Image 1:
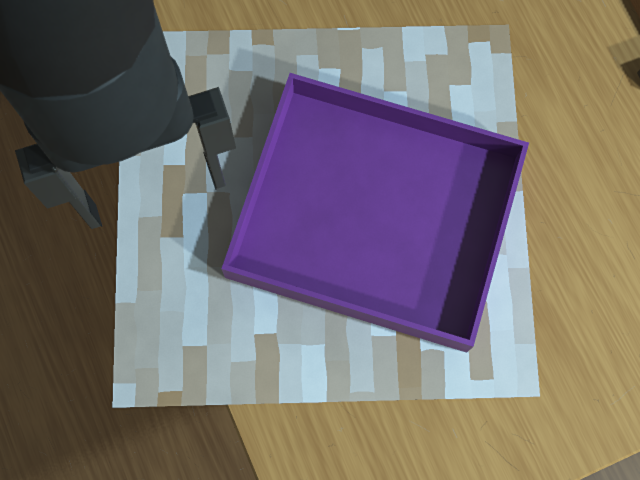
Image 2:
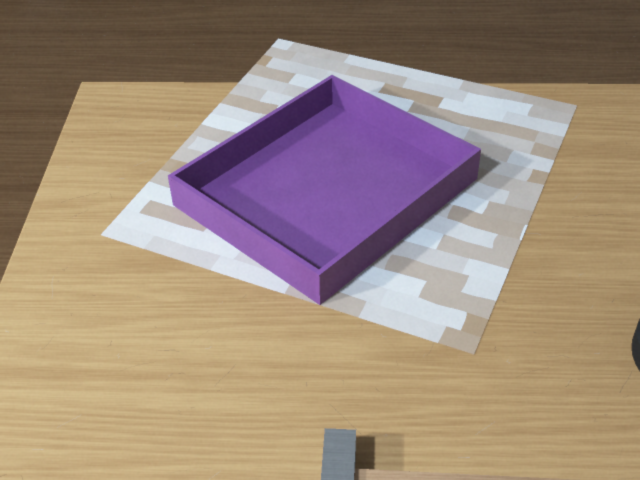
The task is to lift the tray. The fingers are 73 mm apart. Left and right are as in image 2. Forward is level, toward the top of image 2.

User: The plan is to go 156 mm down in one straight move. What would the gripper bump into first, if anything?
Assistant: The tray
